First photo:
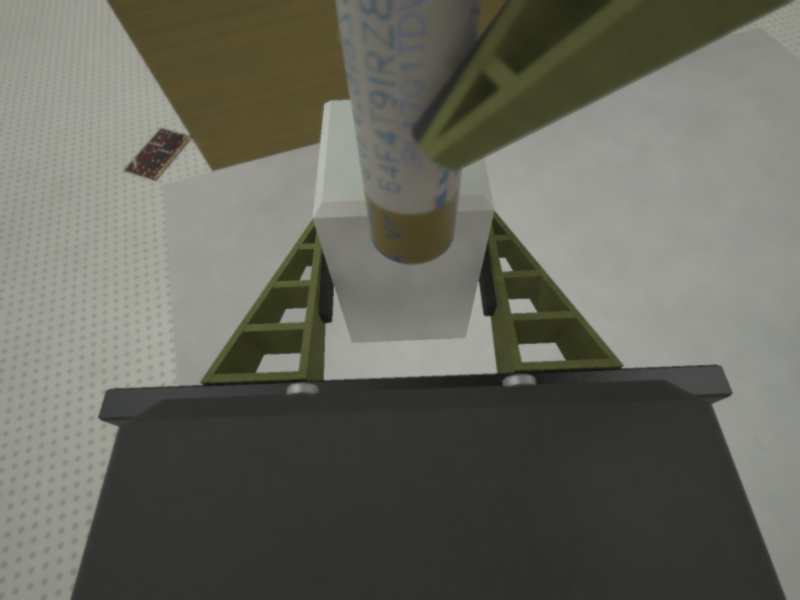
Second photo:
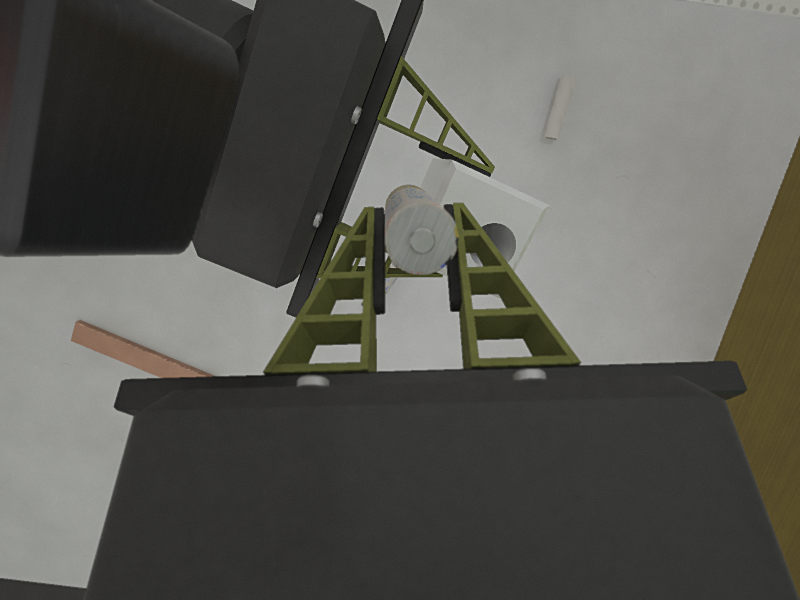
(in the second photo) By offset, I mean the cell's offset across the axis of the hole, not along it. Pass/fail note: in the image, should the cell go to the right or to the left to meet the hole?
To the right

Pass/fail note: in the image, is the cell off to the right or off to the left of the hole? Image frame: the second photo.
Off to the left

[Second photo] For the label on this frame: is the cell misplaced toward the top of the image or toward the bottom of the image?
Top
